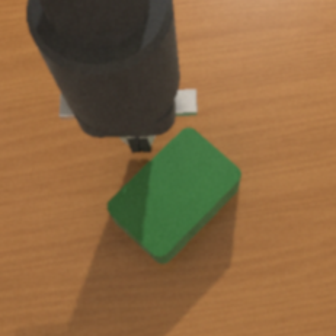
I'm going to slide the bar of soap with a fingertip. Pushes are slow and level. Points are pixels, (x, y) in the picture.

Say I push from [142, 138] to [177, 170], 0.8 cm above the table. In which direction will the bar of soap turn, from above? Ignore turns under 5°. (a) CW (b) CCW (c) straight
a
